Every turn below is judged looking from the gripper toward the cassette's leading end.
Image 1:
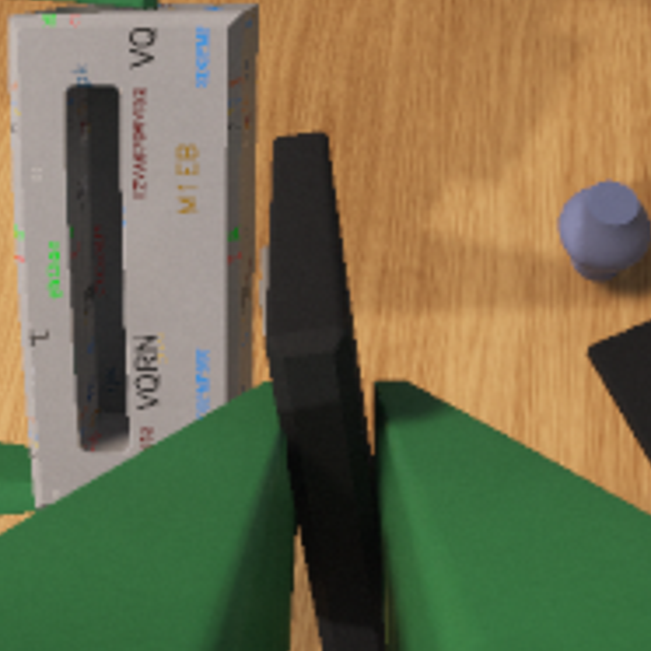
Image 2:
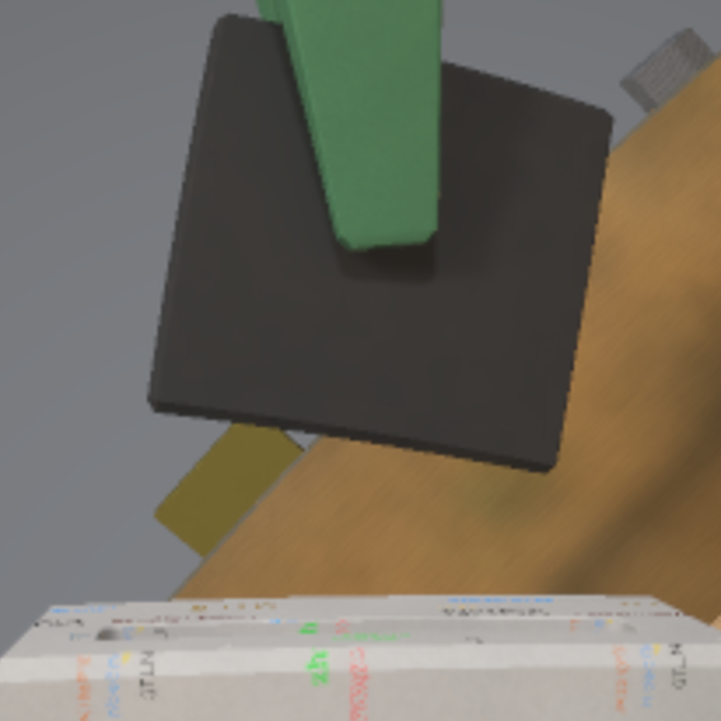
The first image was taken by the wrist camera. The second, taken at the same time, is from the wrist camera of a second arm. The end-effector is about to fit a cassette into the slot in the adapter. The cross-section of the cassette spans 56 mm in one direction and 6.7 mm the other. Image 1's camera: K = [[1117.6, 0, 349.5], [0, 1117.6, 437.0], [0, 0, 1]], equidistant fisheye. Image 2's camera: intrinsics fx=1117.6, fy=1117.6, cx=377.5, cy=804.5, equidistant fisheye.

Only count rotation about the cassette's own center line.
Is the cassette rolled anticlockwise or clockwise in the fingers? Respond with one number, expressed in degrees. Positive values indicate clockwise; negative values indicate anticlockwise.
-7
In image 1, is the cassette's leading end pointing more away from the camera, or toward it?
Away
